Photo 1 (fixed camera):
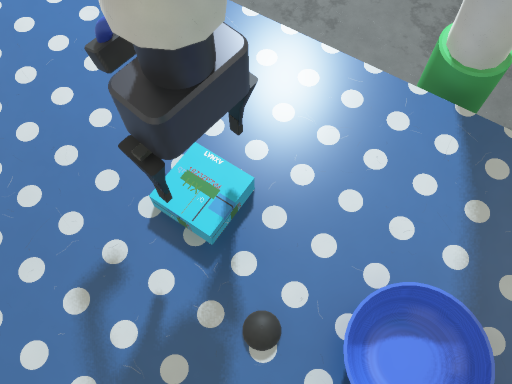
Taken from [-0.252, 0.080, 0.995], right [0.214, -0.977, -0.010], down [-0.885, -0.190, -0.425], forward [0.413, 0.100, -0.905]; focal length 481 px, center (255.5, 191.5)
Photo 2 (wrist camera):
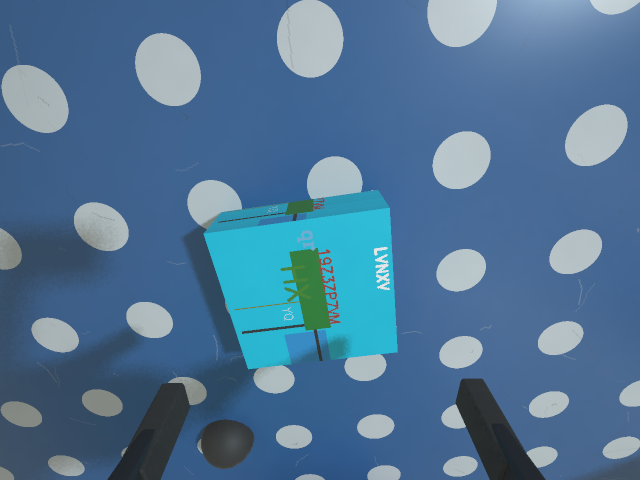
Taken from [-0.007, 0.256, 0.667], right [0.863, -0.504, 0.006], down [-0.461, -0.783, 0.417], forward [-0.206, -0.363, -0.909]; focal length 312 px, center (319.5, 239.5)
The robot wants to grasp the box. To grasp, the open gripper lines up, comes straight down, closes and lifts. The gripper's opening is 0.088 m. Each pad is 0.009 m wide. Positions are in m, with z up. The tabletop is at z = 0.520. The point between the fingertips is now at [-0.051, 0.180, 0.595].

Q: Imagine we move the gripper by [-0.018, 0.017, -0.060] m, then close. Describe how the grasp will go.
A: A finger hits the box on the way in.

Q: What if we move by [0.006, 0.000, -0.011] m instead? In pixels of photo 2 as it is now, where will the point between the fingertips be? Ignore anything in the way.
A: [336, 360]

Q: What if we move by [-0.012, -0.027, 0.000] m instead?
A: [331, 449]

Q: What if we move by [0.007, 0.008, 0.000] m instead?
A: [330, 369]

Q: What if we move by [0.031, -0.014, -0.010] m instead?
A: [417, 361]

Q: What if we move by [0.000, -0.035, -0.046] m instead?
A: [356, 356]

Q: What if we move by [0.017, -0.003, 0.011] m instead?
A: [378, 411]

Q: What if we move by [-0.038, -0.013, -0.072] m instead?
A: [275, 322]
